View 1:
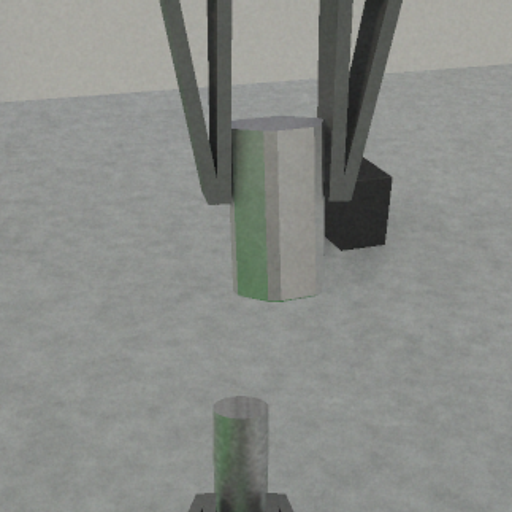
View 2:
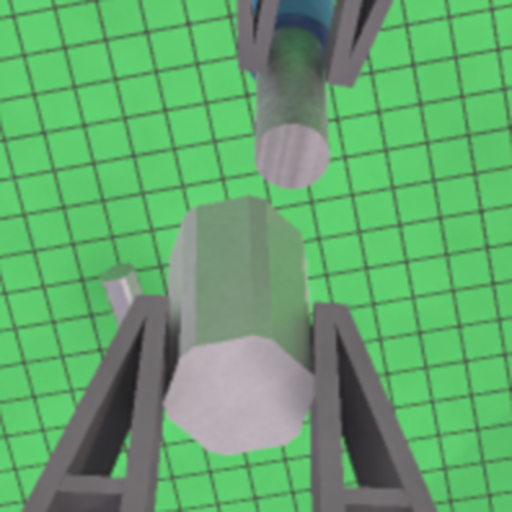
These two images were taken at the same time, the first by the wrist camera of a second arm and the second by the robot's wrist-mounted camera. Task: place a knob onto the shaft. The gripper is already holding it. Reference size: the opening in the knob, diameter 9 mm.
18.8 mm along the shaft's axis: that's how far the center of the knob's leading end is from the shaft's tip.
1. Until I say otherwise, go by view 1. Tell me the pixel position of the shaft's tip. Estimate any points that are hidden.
(240, 407)
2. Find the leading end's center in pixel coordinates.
(279, 287)
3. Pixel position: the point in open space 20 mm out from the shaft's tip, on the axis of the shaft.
(240, 282)
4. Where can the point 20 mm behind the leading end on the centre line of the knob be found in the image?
(276, 151)
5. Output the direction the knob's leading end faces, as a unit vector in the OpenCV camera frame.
[0.04, 0.92, 0.39]
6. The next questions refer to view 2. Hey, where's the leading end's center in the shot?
(236, 250)
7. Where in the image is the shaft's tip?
(291, 156)
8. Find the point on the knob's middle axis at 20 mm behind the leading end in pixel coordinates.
(239, 370)
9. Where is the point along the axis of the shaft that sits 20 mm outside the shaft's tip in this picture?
(292, 255)
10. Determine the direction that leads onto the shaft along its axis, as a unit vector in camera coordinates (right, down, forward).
[0.04, -0.49, 0.87]
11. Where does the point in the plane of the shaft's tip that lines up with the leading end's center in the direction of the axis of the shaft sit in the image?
(240, 158)
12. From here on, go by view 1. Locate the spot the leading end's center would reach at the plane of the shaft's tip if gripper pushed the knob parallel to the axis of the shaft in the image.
(277, 403)
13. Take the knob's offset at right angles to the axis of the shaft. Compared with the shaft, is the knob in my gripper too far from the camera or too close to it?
It's too far from the camera.
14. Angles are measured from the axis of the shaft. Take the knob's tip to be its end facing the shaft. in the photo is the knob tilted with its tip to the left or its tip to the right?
right
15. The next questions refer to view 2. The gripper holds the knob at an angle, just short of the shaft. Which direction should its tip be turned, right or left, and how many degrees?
Right, 2 degrees
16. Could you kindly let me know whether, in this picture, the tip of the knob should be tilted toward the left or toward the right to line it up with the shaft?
The tip should be tilted toward the right.
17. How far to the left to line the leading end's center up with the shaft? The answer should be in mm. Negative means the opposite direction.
-6
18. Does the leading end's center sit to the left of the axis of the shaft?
Yes
